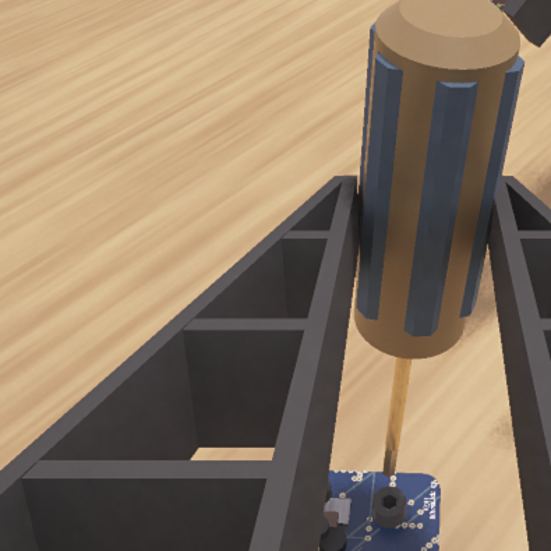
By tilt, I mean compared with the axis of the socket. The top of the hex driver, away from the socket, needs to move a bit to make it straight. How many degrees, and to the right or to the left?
6° to the left

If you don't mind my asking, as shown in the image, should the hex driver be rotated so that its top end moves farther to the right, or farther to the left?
Its top end should move 6° farther to the left.

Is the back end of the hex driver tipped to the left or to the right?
right

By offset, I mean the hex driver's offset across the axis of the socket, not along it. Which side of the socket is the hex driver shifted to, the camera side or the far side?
The far side, 2 mm.
